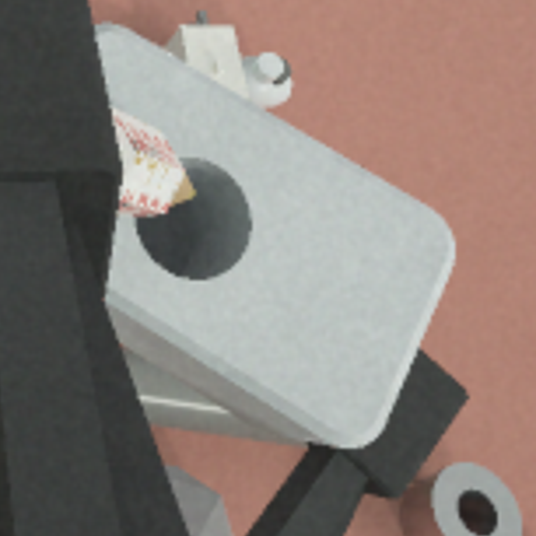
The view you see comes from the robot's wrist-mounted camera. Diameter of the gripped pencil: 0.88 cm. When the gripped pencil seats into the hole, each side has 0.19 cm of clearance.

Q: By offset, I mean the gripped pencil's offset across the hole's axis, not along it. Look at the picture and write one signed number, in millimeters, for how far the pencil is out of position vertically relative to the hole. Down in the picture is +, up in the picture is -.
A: -2.2 mm
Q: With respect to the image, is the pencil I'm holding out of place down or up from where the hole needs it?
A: up
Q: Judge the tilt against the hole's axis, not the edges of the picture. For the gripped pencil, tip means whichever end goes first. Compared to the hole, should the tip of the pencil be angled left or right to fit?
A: Left.
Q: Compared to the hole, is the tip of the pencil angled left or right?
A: Right.
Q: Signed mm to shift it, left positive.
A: -0.9 mm
